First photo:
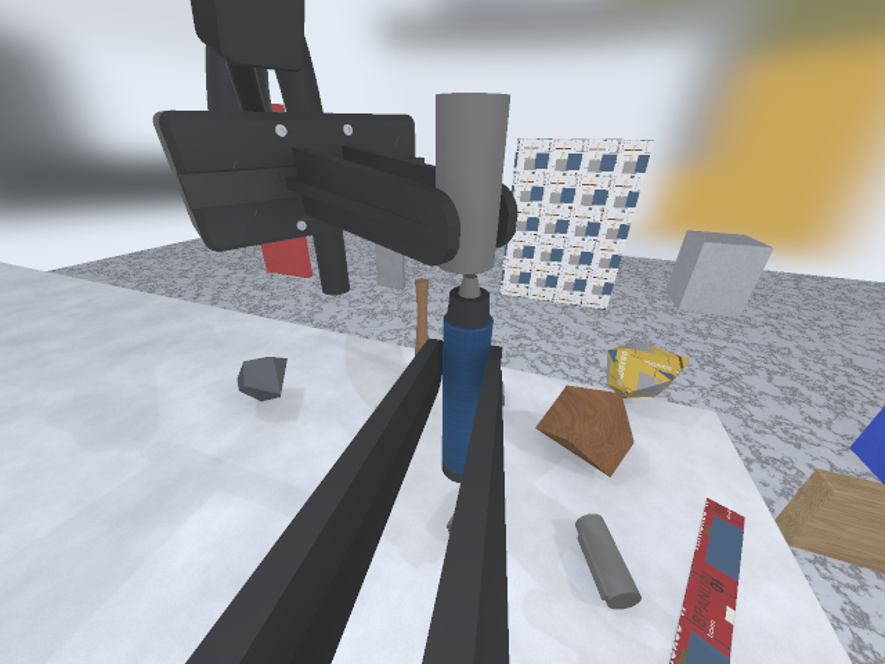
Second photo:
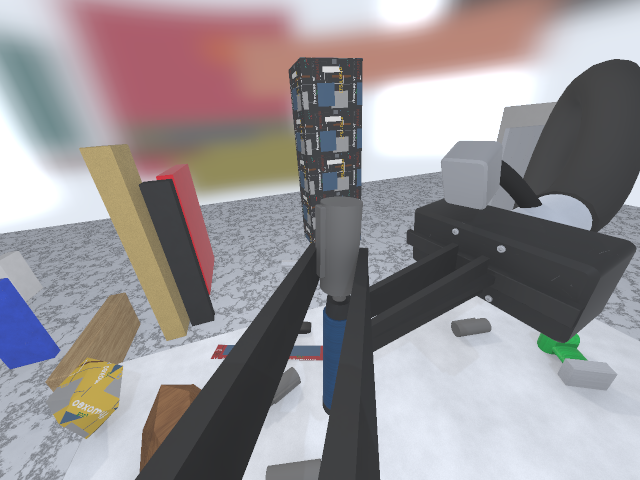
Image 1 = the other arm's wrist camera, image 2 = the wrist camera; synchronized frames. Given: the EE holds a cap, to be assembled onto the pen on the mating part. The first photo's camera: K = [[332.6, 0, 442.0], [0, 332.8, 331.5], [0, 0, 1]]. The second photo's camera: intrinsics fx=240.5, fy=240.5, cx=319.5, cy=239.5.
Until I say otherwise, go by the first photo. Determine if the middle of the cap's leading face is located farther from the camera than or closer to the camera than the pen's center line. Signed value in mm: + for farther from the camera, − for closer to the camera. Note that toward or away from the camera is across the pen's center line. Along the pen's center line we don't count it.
2.7
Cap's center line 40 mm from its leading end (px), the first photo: x=471, y=121
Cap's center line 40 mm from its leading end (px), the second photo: x=341, y=213
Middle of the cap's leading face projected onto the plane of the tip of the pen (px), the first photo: x=464, y=272
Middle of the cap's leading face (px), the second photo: x=338, y=286
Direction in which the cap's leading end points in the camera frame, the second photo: [-0.01, 0.92, 0.39]
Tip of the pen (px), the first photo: x=470, y=276
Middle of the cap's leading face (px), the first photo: x=464, y=263
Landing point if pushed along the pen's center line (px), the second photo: x=337, y=291
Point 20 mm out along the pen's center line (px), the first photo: x=473, y=213
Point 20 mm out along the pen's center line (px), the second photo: x=340, y=255
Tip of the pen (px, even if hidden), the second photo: x=339, y=287
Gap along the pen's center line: 3.3 mm

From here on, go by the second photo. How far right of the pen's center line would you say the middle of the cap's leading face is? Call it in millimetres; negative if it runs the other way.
-0.8

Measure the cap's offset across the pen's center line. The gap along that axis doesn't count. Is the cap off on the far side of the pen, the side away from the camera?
No

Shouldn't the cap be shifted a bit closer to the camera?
No
